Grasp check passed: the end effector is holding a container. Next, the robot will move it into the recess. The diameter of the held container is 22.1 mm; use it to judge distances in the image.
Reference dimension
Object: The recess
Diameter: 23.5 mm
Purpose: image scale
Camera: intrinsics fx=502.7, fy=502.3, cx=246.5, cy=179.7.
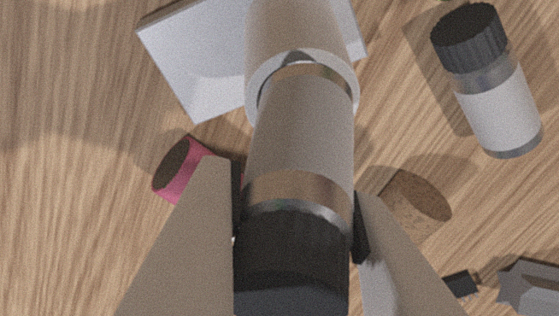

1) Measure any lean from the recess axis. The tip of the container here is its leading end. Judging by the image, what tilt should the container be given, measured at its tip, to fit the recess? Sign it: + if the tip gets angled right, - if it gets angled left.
-10°
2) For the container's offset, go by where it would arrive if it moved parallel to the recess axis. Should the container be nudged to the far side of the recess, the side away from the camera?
Yes
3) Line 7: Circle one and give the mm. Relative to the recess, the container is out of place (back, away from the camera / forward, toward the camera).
Forward, toward the camera, 5 mm
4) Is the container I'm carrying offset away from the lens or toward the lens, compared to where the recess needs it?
It's offset toward the lens.
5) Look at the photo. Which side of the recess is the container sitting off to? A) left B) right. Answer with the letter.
B
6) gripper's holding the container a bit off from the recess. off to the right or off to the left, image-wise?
to the right
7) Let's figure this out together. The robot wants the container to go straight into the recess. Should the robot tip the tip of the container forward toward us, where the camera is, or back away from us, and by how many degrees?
Back away from us, 4 degrees.
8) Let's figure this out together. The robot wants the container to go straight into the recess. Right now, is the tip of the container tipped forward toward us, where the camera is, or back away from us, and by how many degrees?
Forward toward us, 4 degrees.
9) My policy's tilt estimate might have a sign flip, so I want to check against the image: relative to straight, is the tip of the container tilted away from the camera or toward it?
The tip is tilted toward the camera.
